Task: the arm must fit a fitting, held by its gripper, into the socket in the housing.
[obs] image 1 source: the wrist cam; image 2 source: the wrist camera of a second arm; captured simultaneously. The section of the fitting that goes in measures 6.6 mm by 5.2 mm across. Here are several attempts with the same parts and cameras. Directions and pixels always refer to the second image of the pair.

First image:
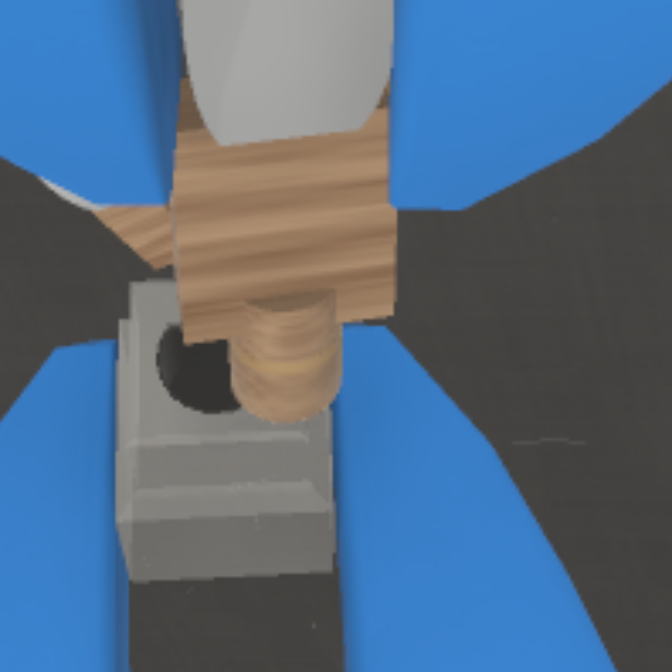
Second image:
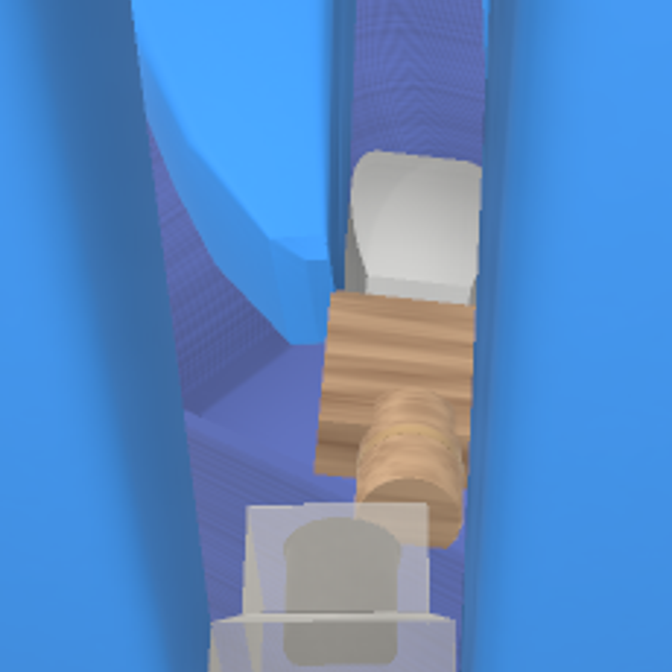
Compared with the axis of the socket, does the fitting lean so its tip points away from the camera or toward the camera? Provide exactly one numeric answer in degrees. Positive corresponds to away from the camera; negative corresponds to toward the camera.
-18

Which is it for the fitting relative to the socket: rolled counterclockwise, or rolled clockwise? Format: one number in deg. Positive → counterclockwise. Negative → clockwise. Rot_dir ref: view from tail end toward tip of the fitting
7

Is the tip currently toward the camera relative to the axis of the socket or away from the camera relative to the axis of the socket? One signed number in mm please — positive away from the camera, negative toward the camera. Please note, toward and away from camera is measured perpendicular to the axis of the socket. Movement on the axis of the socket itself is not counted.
-2

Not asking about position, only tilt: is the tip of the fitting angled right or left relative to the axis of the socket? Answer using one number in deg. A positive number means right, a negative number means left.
-1

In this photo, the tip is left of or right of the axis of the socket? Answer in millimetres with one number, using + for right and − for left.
4

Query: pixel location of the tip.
x=408, y=521

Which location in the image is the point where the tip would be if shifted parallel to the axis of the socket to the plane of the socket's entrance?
x=408, y=531

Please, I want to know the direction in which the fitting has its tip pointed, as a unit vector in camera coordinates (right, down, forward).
[-0.01, 0.68, -0.73]

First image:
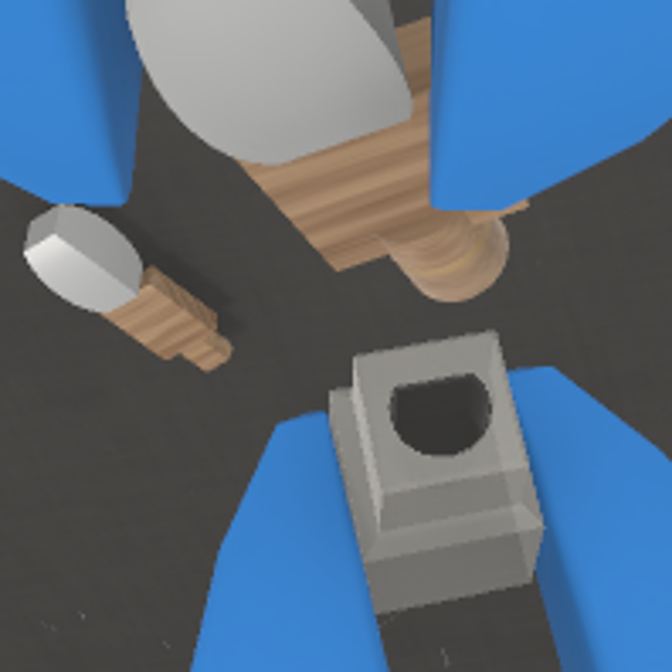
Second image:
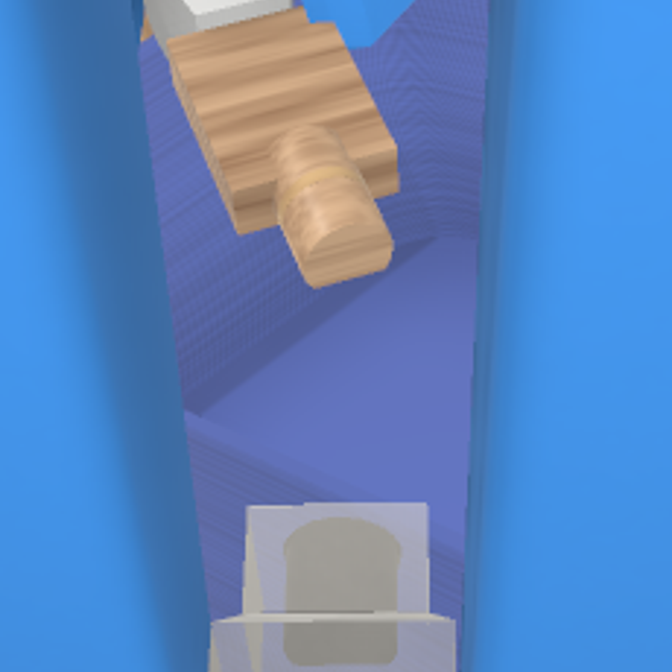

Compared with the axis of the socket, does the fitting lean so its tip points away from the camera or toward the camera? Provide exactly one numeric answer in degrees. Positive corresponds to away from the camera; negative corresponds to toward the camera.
-2

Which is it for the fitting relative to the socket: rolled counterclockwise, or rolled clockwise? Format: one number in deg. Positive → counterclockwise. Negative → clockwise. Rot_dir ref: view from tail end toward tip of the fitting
0

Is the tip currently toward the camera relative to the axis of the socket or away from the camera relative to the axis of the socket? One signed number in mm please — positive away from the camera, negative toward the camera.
0

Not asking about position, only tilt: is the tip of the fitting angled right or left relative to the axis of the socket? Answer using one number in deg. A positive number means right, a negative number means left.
20

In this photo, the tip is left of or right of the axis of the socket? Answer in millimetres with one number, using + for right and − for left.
0

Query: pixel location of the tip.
x=348, y=260

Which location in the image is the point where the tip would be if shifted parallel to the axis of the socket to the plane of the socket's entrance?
x=342, y=552

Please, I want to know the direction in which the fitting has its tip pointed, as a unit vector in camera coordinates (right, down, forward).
[0.34, 0.81, -0.47]

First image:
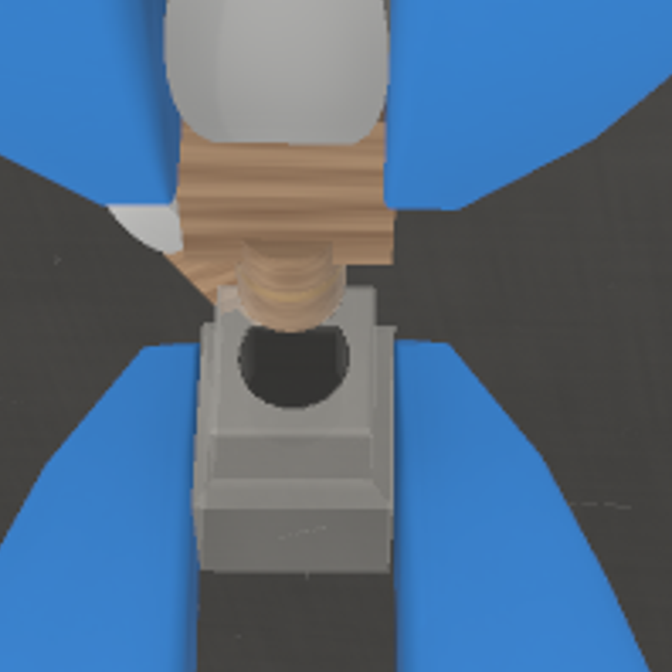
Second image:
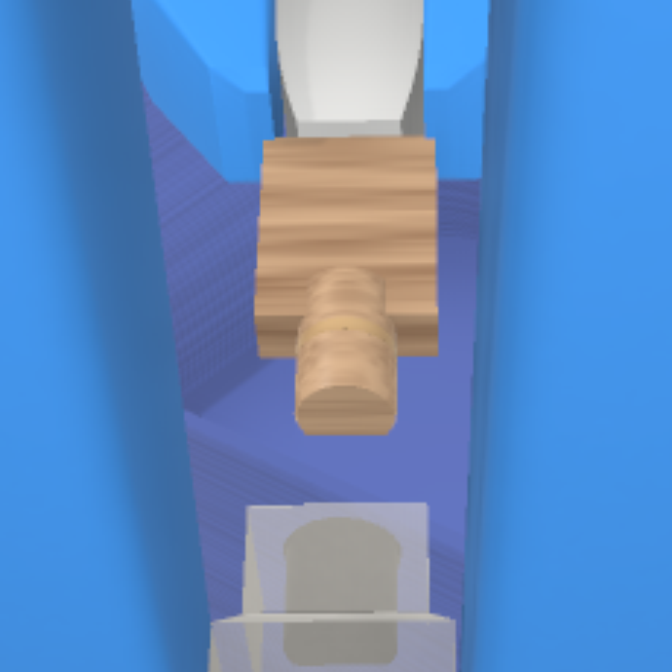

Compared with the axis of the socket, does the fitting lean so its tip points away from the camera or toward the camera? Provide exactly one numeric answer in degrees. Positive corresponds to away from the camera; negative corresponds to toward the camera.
0

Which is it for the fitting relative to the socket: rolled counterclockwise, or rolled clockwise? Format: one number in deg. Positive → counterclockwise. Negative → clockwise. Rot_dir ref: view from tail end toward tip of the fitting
0

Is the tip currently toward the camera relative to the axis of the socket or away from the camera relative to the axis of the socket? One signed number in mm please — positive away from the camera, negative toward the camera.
0

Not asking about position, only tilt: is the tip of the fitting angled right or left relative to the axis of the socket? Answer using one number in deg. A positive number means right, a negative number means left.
0

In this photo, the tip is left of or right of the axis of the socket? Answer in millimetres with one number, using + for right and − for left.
0

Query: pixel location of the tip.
x=345, y=417

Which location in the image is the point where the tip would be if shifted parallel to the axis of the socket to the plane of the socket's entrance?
x=342, y=552

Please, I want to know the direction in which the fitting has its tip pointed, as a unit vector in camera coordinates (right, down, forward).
[0.01, 0.87, -0.49]

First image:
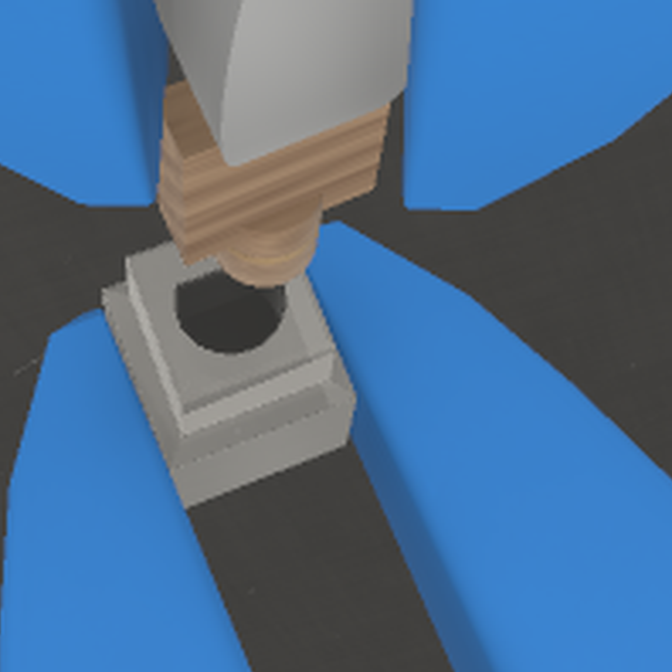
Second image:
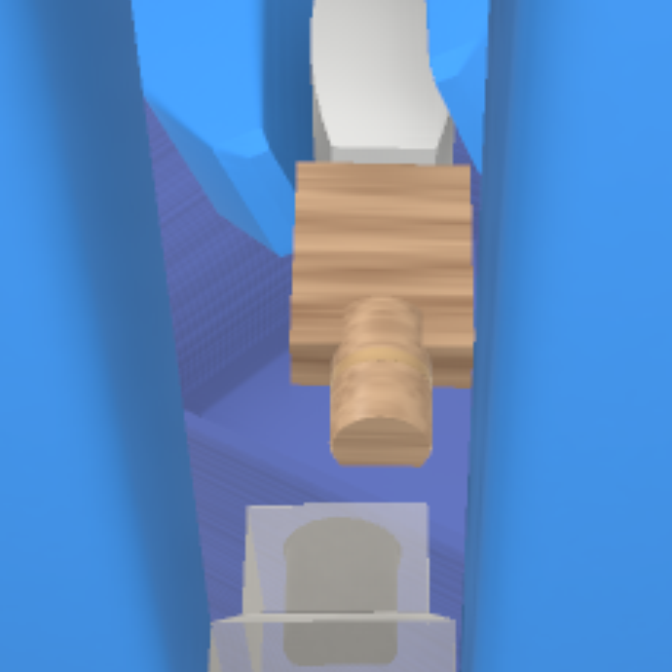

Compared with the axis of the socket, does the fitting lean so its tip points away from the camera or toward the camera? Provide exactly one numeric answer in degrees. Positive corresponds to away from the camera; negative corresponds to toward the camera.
0

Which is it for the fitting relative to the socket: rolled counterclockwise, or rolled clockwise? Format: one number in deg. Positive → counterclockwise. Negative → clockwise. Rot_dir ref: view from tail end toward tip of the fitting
3

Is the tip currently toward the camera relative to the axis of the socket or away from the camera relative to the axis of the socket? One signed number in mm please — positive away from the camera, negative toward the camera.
0

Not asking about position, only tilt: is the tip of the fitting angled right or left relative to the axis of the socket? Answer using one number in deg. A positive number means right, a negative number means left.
0

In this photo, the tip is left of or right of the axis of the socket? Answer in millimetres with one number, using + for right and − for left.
2

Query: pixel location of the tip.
x=380, y=448

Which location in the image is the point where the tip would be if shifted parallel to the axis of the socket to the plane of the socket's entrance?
x=379, y=556

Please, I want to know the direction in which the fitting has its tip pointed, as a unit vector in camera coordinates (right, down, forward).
[0.01, 0.87, -0.49]

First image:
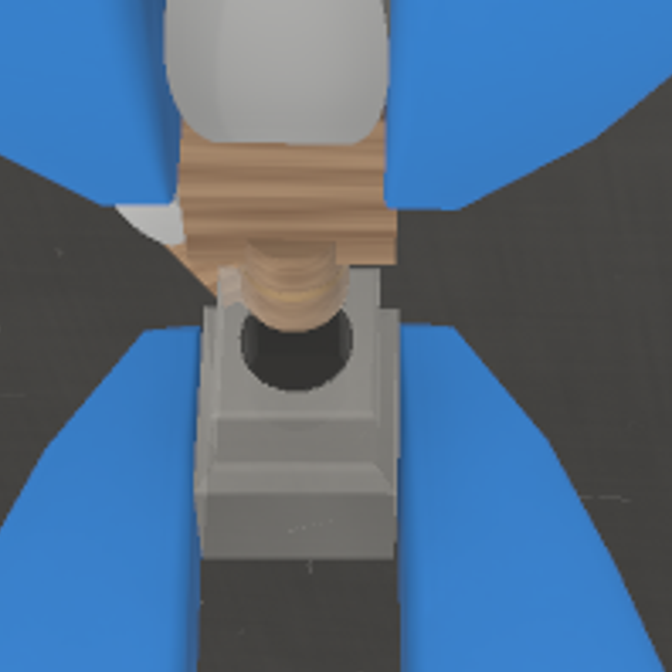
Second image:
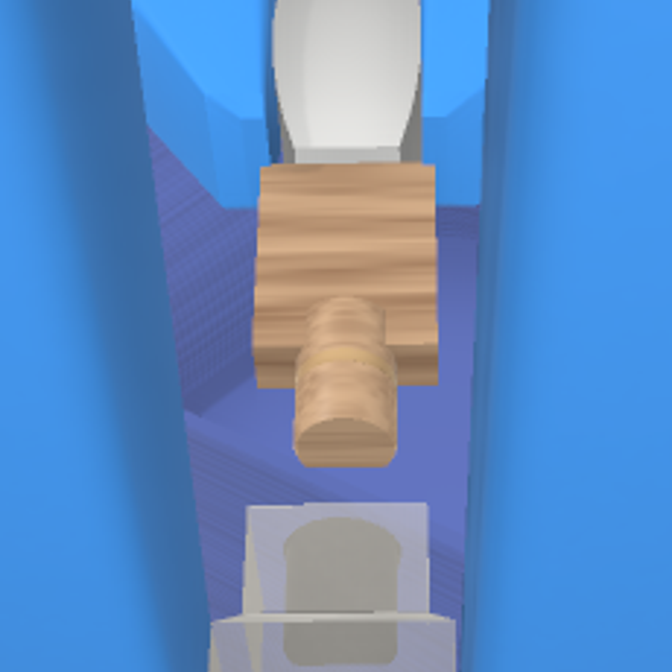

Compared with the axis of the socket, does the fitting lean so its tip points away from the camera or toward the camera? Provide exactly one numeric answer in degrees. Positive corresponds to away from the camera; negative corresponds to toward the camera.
0

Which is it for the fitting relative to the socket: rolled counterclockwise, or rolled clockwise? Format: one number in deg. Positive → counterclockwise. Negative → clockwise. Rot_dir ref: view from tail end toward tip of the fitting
0

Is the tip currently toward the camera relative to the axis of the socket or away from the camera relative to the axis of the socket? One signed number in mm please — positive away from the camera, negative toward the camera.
0

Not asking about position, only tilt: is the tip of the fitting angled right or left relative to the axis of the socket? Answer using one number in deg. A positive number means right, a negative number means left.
0

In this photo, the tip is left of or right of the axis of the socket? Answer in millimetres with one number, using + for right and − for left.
0

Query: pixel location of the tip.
x=345, y=449

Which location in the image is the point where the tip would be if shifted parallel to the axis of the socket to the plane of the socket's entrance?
x=343, y=552

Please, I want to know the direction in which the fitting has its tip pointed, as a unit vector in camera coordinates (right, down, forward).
[0.01, 0.87, -0.49]
